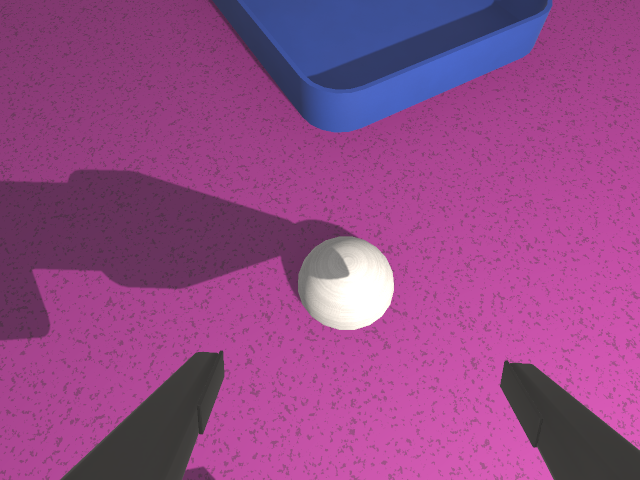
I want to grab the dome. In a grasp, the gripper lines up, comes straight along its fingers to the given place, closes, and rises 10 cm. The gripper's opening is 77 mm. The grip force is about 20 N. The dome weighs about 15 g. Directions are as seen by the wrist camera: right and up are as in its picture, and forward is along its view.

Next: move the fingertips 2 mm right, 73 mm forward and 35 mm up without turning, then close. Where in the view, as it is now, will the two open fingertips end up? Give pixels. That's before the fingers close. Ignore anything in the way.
[263, 238] and [440, 243]

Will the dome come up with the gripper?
No

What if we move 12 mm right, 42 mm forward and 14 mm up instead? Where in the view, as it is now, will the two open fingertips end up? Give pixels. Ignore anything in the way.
[281, 295] and [489, 302]

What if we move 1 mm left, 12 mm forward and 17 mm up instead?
[230, 298] and [484, 306]

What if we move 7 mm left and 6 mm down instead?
[199, 383] and [476, 393]

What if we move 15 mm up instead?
[224, 309] and [501, 318]

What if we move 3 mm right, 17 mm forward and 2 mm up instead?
[246, 342] and [491, 351]

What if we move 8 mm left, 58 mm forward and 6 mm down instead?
[233, 340] and [423, 346]

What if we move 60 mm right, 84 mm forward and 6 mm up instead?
[391, 302] and [559, 307]
